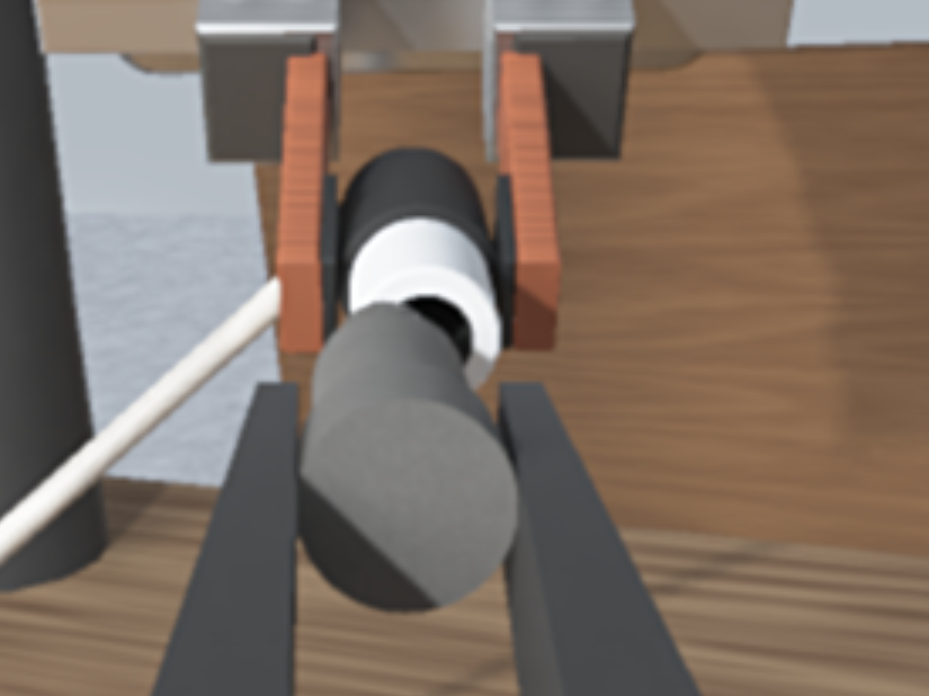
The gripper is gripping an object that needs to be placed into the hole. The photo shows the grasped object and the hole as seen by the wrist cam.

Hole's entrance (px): [426, 339]
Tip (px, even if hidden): [382, 343]
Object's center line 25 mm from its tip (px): [391, 403]
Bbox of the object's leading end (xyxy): [339, 301, 426, 385]
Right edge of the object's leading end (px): [426, 340]
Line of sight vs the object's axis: 11.8°
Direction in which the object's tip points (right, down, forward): [0.00, -0.22, 0.98]
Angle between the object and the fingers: 15.0°
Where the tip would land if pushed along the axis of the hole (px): [382, 333]
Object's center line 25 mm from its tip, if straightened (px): [387, 431]
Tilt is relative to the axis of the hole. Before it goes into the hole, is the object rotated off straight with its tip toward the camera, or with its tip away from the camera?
It's rotated with its tip away from the camera.
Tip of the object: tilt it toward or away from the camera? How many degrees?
Toward, 5.8°
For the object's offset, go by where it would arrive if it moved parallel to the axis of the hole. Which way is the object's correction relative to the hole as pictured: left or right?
Right
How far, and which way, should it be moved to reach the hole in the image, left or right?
4 mm right
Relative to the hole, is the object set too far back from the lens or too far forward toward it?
Too far forward toward the lens, 1 mm.
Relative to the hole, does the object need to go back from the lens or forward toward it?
Back from the lens, 1 mm.
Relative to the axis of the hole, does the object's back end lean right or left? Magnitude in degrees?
Right, 1.3°
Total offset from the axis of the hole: 4 mm
